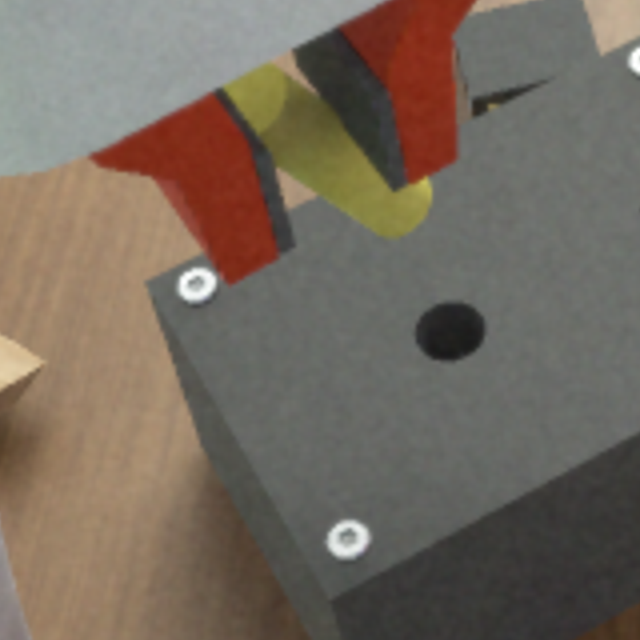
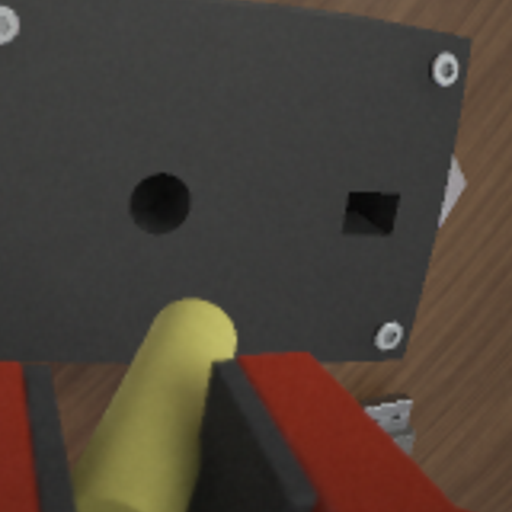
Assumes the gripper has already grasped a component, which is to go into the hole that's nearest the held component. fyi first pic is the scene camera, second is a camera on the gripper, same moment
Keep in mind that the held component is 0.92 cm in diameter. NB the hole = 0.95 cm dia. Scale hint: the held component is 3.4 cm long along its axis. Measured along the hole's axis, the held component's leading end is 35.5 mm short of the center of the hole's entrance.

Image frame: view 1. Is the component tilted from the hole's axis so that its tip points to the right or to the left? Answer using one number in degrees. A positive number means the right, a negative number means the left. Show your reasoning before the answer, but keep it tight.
Tip at (397, 201)
30 mm back along its center line: (267, 110)
If it were straight, that would be at (363, 41)
The difference has a component of 107.4 px to the left
At about 8.99 px/mm, that's 107.4 / 8.99 = 11.9 mm
Its rear end leans asin(11.9 / 30) = 23° that way, so its tip points to the right
Final answer: 23
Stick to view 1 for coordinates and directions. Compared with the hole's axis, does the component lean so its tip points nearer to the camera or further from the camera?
further
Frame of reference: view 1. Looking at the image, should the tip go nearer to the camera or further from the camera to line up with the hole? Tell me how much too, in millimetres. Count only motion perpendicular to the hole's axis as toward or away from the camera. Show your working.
View 1: tip at (397, 201), hole at (450, 331)
View 2: tip at (193, 339), hole at (160, 204)
Let g be the gap along the axis, d the offset away from view 1's camera, and s the offset to the right in view 1
s ≈ -3.1 mm
In view 1 it looks 16.5 mm out along the axis: 0.57 g + 0.82 d + 0.01 s = 16.5
In view 2 it looks 13.5 mm out along the axis: 0.39 g - 0.45 d + 0.8 s = 13.5
Solving: g = 35.6 mm, d = -4.6 mm
Final answer: further, 4.6 mm
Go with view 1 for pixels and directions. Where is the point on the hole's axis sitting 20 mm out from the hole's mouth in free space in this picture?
(432, 241)
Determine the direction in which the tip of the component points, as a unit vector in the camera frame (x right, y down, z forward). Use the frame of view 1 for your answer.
[0.41, 0.41, 0.81]
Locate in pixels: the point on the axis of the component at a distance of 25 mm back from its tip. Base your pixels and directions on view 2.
(135, 477)
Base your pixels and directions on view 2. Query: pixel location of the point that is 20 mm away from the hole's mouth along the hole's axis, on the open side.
(198, 255)
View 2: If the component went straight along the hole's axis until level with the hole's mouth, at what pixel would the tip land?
(128, 225)
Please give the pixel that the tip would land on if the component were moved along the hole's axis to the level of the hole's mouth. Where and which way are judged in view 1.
(433, 365)
